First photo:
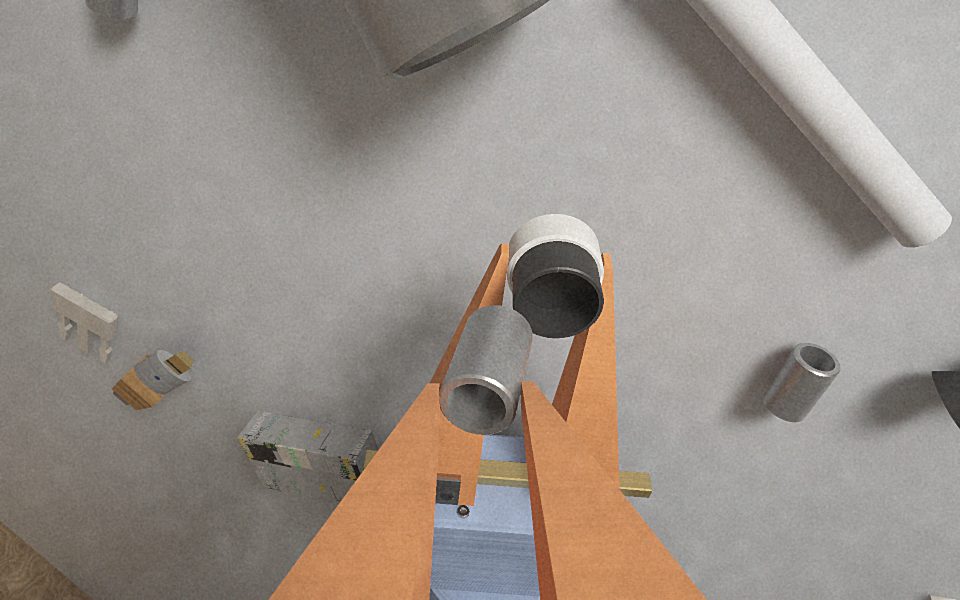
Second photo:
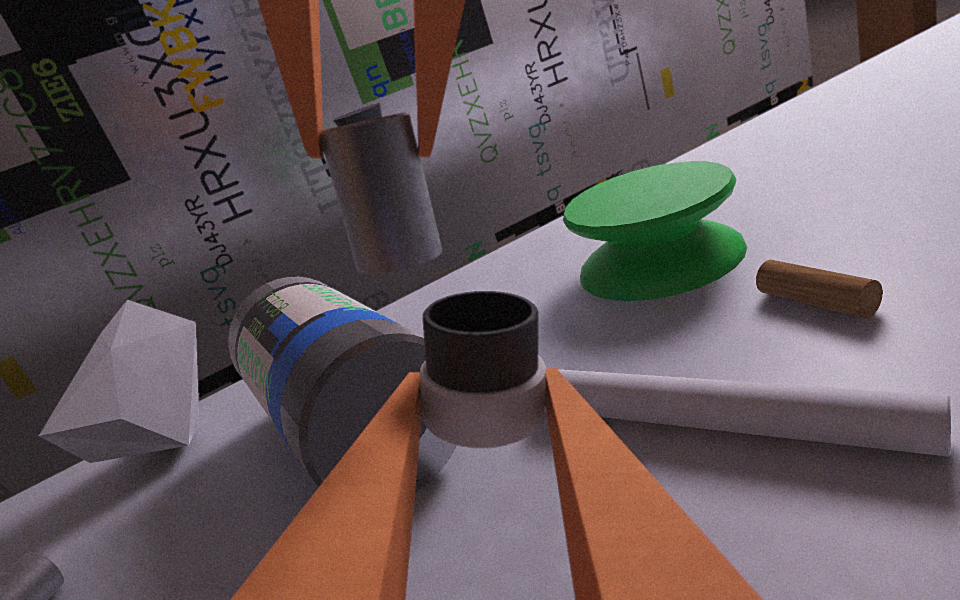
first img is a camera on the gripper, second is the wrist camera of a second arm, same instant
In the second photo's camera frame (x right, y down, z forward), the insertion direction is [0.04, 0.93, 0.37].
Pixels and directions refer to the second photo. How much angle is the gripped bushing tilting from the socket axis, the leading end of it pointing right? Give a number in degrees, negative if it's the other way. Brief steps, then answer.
Leading end at (400, 260)
20 mm back along its center line: (373, 158)
If it were straight, that would be at (390, 157)
The difference has a component of 18.1 px left
At about 5.43 px/mm, that's 18.1 / 5.43 = 3.3 mm
Its back end leans asin(3.3 / 20) = 9° that way, so its leading end points right
=> 9
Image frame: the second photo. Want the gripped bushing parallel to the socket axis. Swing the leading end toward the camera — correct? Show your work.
If it were straight, the gripped bushing would be seen about 72° from end-on
It's seen about 78° from end-on
Its back end leans 78 - 72 = 6° away from the camera, so its leading end points toward the camera
=> no
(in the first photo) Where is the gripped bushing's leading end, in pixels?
(498, 334)
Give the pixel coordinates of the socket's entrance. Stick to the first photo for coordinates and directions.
(558, 305)
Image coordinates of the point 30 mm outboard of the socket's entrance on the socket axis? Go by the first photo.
(566, 388)
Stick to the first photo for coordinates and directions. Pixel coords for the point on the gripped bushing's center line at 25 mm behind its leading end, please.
(478, 401)
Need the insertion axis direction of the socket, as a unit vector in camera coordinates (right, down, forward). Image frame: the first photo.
[0.04, -0.62, 0.79]
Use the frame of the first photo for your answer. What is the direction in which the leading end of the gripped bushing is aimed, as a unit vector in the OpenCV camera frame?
[0.20, -0.53, 0.82]
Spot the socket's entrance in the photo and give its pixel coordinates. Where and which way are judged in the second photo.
(480, 310)
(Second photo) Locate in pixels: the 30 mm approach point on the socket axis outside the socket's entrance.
(474, 163)
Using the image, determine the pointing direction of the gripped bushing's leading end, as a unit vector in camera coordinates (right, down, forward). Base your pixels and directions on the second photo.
[0.21, 0.93, 0.30]
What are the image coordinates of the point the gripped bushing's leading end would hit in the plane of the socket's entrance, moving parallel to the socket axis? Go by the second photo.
(405, 316)
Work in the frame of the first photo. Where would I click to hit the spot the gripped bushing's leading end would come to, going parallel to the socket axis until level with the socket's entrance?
(499, 304)
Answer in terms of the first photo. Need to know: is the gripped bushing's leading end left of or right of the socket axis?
left
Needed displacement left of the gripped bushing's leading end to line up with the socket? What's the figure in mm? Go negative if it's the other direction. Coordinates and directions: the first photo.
-15.3
